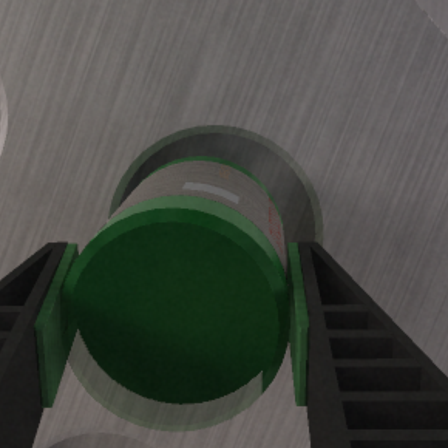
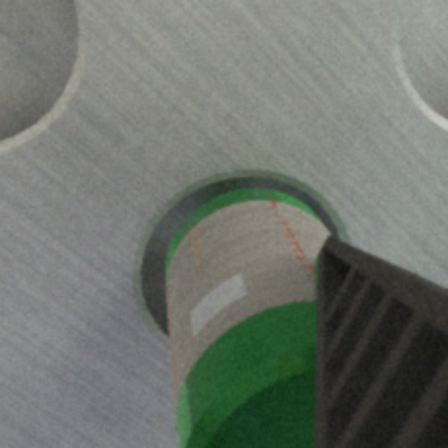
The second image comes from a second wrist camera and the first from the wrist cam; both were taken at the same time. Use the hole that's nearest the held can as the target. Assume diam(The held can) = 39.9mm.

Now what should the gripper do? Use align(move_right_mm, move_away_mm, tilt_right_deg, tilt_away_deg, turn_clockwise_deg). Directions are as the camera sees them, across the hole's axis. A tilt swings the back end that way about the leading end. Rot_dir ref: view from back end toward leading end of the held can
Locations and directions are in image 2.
align(-1.7, 2.6, 0, 0, 0)
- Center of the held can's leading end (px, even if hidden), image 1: (202, 234)
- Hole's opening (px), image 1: (215, 232)
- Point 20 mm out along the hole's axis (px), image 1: (210, 251)
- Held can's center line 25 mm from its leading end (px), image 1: (194, 260)
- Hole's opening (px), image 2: (245, 276)
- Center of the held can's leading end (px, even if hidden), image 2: (249, 265)
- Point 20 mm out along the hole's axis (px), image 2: (259, 318)
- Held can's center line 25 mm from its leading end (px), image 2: (268, 317)
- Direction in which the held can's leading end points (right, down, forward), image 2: [-0.16, -0.35, 0.92]
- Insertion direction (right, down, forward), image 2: [-0.16, -0.35, 0.92]
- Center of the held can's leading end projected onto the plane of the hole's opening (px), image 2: (248, 264)
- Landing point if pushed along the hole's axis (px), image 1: (202, 234)
